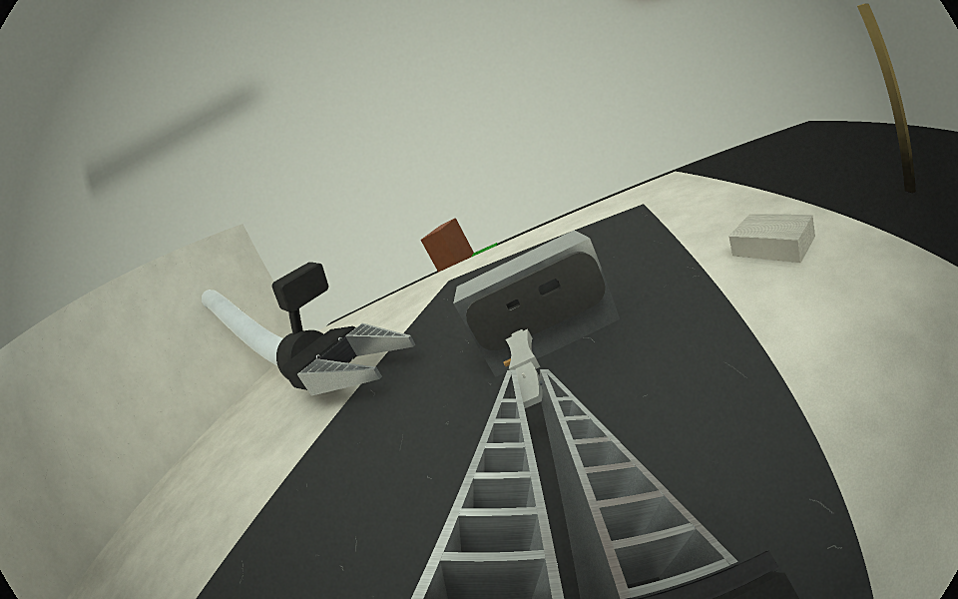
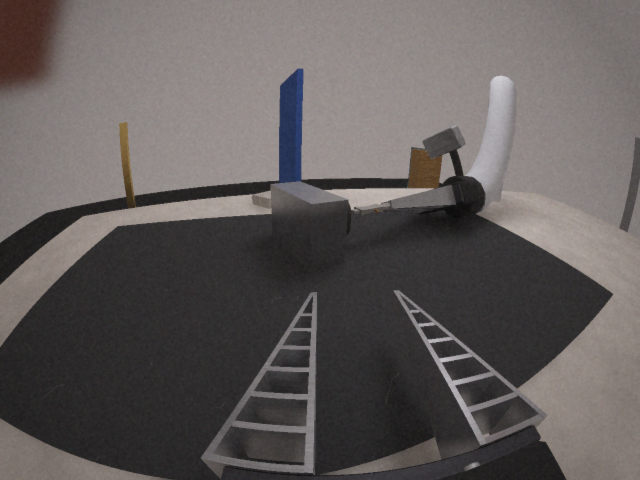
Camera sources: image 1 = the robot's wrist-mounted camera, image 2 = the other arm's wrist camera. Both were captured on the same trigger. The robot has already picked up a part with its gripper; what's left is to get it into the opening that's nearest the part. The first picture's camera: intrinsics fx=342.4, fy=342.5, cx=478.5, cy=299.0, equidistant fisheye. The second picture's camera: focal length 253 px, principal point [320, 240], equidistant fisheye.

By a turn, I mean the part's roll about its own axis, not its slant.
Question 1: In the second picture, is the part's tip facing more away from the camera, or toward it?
Toward

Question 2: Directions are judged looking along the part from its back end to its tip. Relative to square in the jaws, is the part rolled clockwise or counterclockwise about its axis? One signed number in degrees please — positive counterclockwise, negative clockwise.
28.4

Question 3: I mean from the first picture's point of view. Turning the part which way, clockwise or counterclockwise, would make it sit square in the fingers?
Clockwise

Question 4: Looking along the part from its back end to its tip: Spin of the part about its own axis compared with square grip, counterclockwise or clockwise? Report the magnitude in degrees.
Counterclockwise, 28.4 degrees

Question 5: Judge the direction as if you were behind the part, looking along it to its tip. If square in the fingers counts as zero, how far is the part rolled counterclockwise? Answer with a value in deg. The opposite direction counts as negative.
28.4
